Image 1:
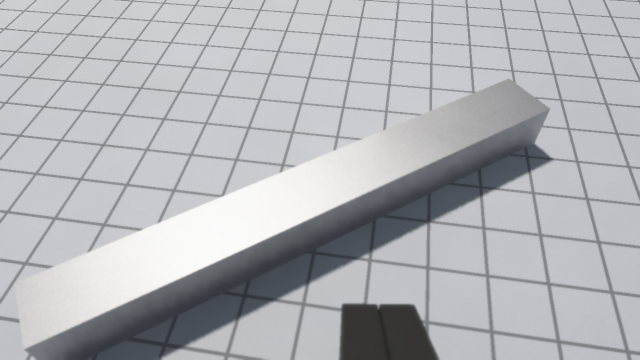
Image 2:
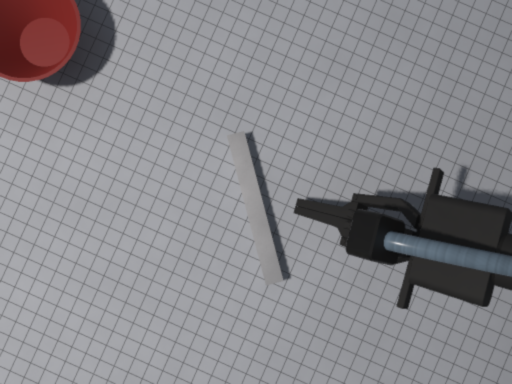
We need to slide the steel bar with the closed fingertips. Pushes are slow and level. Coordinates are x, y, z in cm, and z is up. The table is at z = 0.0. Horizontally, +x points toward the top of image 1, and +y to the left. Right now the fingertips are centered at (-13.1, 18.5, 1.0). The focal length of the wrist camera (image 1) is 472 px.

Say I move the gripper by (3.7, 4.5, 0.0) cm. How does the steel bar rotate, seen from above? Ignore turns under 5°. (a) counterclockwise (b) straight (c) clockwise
c
